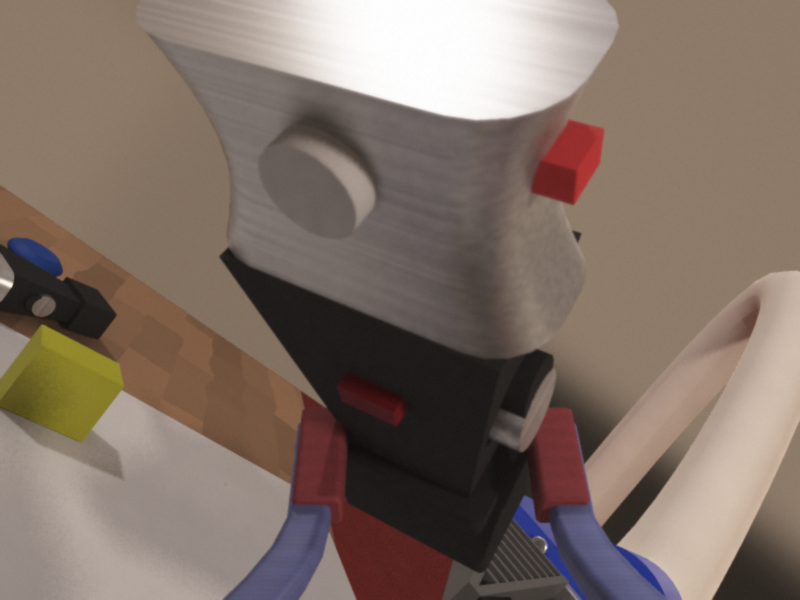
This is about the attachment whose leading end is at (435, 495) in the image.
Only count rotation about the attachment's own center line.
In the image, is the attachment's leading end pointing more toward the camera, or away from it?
away
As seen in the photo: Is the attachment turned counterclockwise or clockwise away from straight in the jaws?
clockwise
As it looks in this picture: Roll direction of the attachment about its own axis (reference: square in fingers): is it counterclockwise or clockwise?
clockwise
